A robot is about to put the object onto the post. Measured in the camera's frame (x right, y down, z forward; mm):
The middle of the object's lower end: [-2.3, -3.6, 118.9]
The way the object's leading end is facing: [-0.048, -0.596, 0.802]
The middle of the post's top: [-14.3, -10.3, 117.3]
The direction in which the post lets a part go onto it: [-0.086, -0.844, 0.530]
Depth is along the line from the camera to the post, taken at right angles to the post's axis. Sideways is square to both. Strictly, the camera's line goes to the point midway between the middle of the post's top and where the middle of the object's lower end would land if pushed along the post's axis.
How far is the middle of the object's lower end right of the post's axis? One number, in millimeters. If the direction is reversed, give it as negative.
12

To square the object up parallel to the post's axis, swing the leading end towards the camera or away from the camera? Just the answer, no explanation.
Towards

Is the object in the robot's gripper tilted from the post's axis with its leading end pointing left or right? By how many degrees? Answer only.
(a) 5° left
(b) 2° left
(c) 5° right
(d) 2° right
d

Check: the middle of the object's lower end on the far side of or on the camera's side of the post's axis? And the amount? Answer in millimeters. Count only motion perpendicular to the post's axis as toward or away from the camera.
Far side, 5 mm
